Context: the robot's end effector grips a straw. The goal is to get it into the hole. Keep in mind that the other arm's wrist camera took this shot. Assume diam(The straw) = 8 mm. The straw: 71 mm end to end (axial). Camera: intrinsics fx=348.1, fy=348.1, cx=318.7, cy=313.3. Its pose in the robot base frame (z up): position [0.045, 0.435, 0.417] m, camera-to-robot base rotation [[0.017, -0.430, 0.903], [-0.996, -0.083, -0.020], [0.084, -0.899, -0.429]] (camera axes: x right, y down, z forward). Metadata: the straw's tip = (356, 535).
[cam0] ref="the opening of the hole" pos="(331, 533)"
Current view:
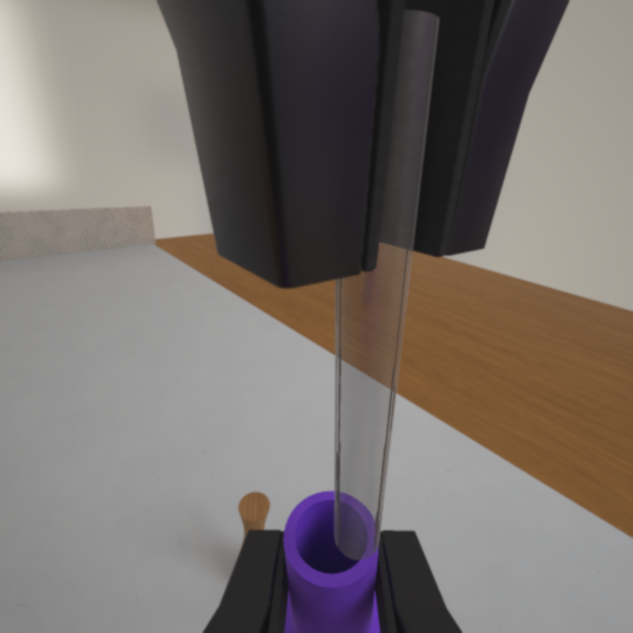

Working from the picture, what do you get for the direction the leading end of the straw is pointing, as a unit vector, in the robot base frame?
[0.05, -0.10, -0.99]
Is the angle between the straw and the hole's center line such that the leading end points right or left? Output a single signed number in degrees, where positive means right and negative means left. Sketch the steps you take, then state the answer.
Leading end at (356, 535)
30 mm back along its center line: (364, 408)
If it were straight, that would be at (362, 402)
The difference has a component of 1.8 px right
At about 7.31 px/mm, that's 1.8 / 7.31 = 0.2 mm
Its tail end leans asin(0.2 / 30) = 0° that way
So: 0
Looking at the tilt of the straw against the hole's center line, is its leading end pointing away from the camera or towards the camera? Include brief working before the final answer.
Leading end at (356, 535)
30 mm back along its center line: (364, 408)
If it were straight, that would be at (362, 402)
The difference has a component of 5.6 px towards the camera
At about 4.93 px/mm, that's 5.6 / 4.93 = 1.1 mm
Its tail end leans asin(1.1 / 30) = 2° that way, so its leading end points away from the camera
So: away
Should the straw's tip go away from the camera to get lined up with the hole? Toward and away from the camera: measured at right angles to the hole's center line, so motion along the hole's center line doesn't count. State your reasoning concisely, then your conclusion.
Leading end at (356, 535), hole at (331, 533)
Gap along the axis ≈ 9.2 mm
Pushed straight in, it lands at (355, 565)
Its miss has a component of 30.2 px towards the camera
Scale that way ≈ 5.31 px/mm
Offset = 30.2 / 5.31 = 5.7 mm
So: yes
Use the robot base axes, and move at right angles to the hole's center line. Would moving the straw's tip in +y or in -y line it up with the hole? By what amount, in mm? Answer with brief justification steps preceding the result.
Move right ≈ -4.9 mm, along [-0.06, -0.99, 0.10]
Move away from the camera ≈ 5.7 mm, along [1.00, -0.05, 0.02]
y: -4.9 × -0.99 + 5.7 × -0.05 = 4.6 mm
So: 4.6 mm +y
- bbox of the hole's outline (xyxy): [294, 500, 367, 573]
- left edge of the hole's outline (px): (295, 531)
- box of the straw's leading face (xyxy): [334, 513, 379, 559]
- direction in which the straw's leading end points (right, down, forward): [0.02, 0.88, 0.48]
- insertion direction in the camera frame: [0.02, 0.90, 0.44]
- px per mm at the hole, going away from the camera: 4.9
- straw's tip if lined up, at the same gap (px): (330, 503)
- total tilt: 2°
